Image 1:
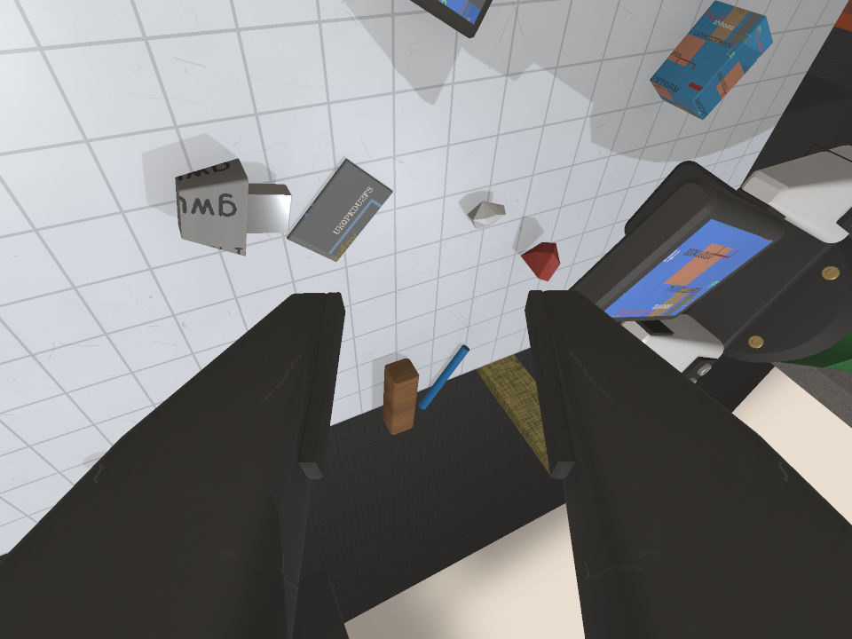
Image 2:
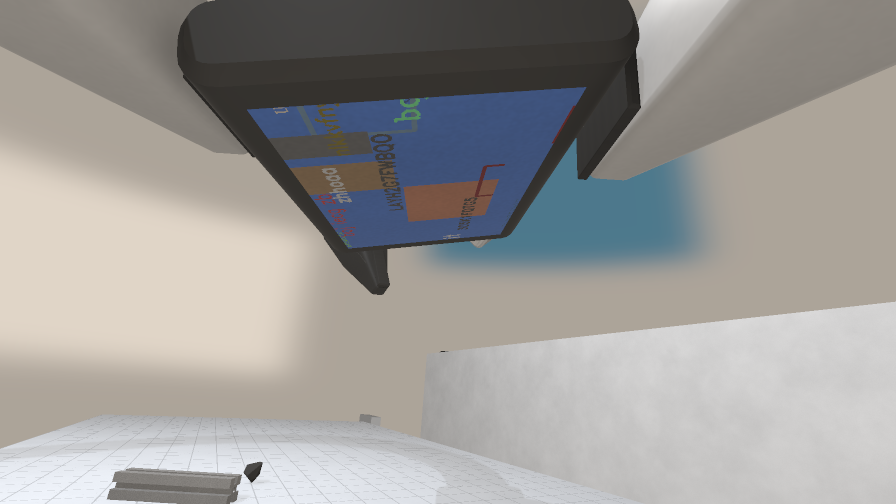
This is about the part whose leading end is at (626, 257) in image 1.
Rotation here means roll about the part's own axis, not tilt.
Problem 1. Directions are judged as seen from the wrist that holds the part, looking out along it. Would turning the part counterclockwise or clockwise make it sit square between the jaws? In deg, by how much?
10° clockwise
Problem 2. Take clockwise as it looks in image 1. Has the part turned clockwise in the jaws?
Yes
